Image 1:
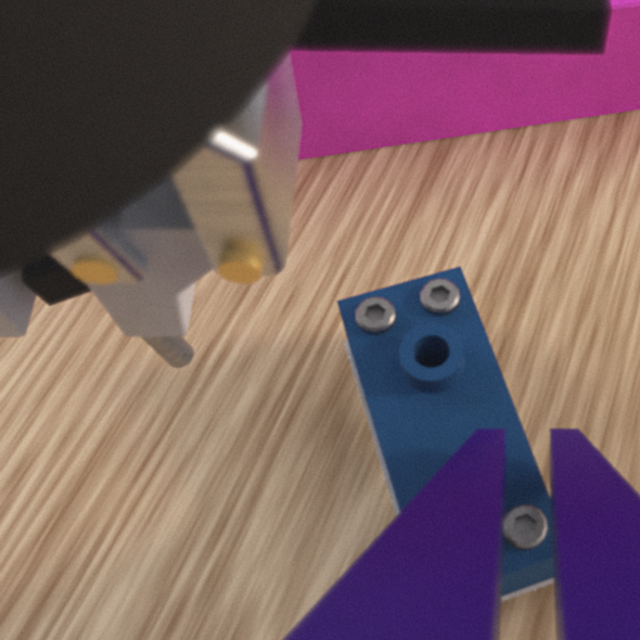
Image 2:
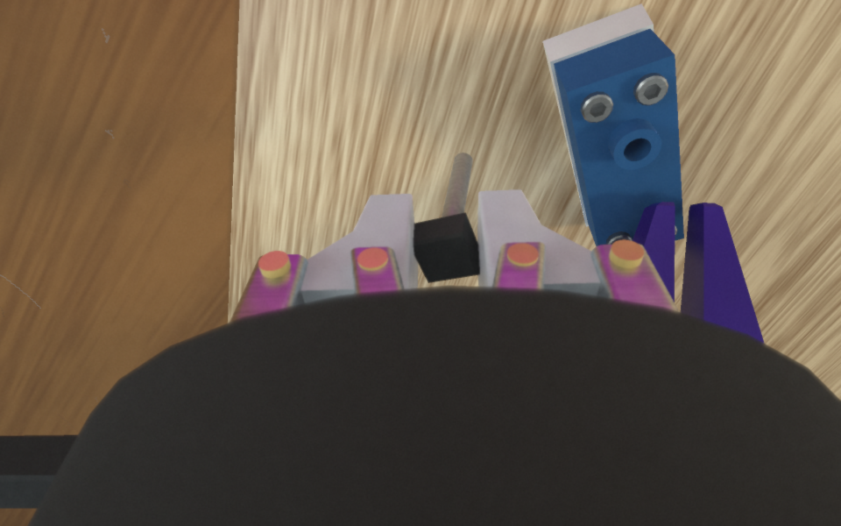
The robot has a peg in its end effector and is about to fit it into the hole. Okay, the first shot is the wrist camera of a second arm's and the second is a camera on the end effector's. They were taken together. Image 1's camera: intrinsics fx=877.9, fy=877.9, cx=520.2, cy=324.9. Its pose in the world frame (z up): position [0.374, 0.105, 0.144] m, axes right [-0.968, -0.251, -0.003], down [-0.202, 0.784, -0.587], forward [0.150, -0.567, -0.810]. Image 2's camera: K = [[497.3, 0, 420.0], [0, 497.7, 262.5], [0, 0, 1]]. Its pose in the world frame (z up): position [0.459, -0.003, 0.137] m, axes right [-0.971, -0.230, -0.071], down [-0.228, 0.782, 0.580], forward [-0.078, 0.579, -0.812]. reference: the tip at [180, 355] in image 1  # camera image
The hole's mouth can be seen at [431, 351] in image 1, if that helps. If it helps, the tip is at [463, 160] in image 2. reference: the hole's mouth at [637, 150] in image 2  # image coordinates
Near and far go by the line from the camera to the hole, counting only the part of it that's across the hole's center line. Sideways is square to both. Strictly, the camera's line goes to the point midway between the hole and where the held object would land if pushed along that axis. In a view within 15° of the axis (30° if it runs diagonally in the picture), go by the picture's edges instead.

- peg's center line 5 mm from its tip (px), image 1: [166, 341]
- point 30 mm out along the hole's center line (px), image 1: [421, 249]
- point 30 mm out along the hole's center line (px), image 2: [686, 234]
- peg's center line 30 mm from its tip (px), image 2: [447, 245]
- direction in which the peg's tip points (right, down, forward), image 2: [0.16, -0.68, 0.72]
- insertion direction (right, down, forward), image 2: [0.02, -0.68, 0.73]
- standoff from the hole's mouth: 0 mm
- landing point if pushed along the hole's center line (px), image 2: [463, 159]
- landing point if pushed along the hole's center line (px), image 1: [181, 356]
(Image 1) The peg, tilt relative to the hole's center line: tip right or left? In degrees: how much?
right, 7.7°
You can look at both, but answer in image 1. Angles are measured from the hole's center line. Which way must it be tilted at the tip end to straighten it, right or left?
left
